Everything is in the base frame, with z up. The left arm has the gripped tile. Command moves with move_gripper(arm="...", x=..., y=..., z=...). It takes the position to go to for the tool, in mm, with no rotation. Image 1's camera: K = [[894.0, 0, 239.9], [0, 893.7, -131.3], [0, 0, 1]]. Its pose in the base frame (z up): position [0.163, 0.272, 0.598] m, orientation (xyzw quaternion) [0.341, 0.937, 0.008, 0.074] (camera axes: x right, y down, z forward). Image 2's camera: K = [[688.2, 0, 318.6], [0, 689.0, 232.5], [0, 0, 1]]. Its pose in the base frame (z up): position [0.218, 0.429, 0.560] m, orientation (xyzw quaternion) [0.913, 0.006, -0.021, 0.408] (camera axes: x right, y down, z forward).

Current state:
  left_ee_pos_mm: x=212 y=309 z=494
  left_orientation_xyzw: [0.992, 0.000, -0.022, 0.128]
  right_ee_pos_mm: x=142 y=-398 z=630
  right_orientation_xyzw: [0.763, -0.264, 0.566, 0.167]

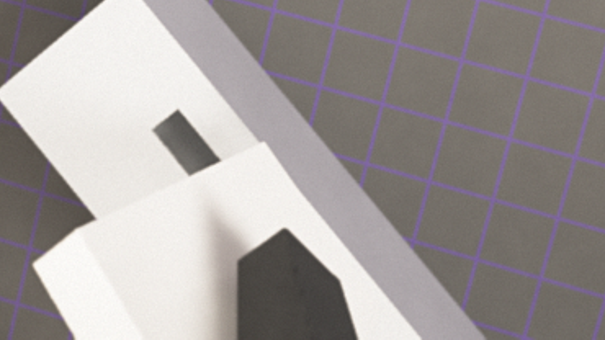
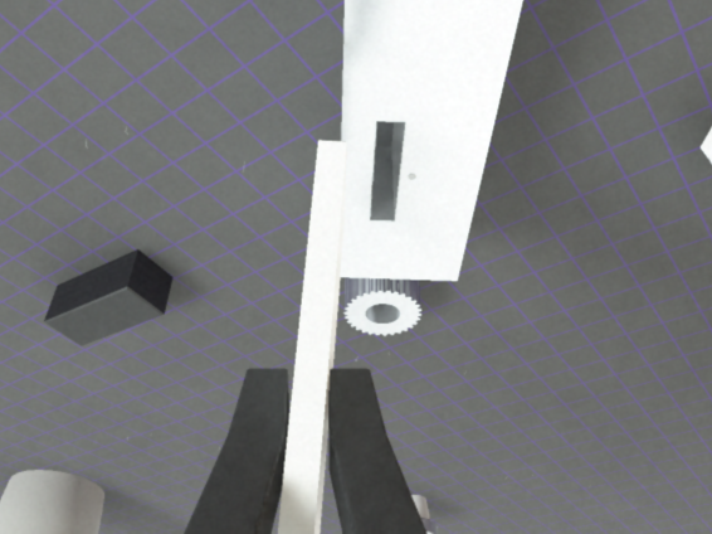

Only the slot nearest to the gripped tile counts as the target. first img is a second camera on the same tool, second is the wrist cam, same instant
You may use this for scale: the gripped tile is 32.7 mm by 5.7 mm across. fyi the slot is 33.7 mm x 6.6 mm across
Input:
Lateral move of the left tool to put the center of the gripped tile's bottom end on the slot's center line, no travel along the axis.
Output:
move_gripper(arm="left", x=225, y=297, z=494)

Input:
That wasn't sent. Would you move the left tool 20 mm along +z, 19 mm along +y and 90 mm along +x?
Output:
move_gripper(arm="left", x=302, y=328, z=514)
